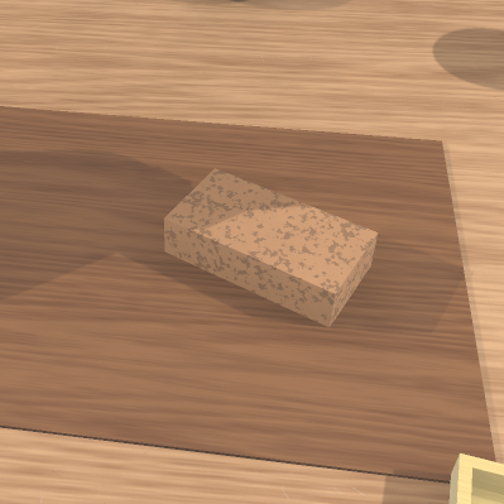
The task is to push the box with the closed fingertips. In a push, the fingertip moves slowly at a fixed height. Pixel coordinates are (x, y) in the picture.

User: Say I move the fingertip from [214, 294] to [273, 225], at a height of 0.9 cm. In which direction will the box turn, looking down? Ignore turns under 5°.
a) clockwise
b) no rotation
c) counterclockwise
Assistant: a
